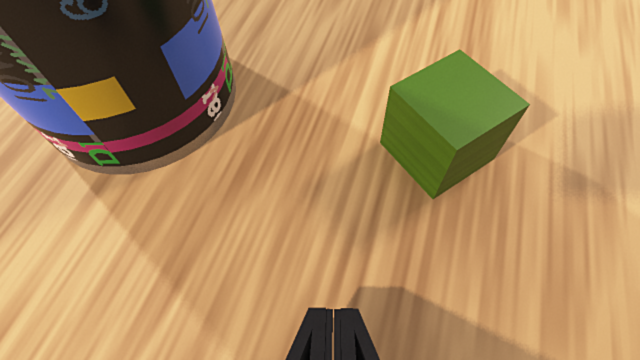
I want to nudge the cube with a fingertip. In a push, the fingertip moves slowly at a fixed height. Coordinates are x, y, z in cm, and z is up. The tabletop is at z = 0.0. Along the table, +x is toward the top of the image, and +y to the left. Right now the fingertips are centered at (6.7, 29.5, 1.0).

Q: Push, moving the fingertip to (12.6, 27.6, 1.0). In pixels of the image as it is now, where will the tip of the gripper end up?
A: (392, 119)

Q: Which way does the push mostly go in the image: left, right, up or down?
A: up

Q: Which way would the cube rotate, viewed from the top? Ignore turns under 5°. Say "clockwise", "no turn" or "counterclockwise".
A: clockwise

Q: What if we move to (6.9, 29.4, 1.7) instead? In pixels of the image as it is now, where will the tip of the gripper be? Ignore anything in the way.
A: (337, 306)

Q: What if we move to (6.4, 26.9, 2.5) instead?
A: (472, 319)
